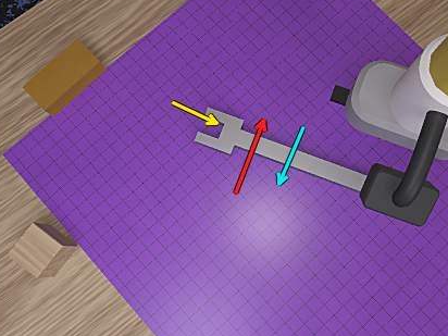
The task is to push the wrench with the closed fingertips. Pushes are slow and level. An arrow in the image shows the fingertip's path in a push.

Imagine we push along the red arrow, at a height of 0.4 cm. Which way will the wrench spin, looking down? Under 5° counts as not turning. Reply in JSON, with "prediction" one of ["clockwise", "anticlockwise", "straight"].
{"prediction": "clockwise"}
